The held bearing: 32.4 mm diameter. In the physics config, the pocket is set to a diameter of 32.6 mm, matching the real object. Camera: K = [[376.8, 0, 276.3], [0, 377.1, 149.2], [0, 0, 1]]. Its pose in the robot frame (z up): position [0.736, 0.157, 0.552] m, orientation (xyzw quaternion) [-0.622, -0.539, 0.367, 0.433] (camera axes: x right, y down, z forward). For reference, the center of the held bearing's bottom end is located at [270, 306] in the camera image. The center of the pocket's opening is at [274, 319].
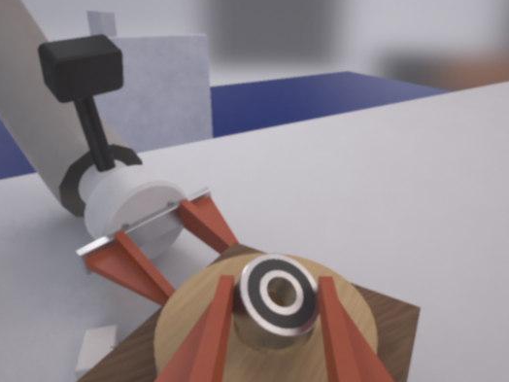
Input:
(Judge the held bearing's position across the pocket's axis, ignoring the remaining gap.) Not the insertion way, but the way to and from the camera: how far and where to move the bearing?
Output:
1.9 mm farther from the camera
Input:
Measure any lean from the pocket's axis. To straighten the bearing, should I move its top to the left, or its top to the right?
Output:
Top to the left
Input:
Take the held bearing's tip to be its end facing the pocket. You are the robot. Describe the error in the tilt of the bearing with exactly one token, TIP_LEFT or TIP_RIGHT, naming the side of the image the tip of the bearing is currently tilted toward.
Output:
TIP_LEFT
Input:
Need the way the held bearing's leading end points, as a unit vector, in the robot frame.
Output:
[-0.36, -0.31, -0.88]
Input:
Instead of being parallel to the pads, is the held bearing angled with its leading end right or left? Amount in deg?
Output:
Left, 21°
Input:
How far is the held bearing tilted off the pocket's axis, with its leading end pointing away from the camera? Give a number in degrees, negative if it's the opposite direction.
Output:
19
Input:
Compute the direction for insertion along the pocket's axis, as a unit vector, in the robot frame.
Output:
[0.00, 0.00, -1.00]
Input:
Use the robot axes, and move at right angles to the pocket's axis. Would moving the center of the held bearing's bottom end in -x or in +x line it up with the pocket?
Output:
-x
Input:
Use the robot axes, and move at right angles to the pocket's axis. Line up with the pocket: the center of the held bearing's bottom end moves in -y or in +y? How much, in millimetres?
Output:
+y, 1.8 mm
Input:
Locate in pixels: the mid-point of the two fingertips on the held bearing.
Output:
[276, 282]
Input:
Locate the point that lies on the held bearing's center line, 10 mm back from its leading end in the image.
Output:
[280, 293]
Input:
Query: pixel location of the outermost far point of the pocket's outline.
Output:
[274, 290]
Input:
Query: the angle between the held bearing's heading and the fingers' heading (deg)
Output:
70°
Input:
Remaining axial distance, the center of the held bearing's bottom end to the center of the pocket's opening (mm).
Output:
8.5 mm
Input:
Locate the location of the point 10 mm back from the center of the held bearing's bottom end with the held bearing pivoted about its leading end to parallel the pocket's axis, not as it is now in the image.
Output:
[270, 285]
